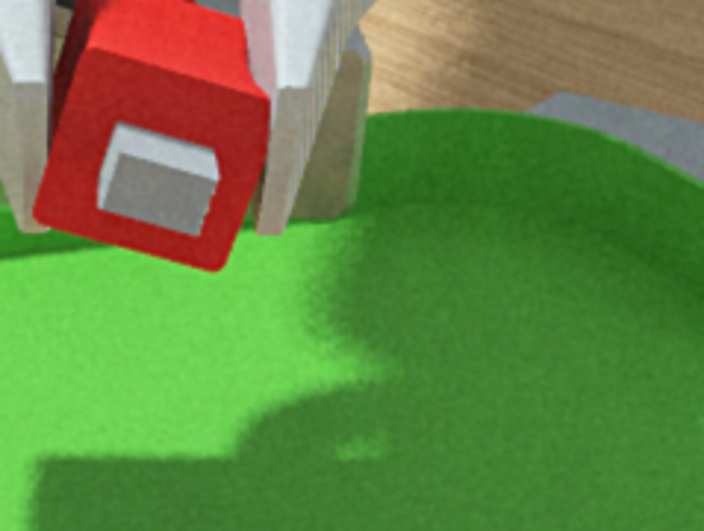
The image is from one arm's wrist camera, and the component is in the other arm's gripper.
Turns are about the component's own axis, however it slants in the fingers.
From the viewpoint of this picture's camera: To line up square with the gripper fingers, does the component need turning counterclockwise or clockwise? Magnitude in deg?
Counterclockwise, 16.1°
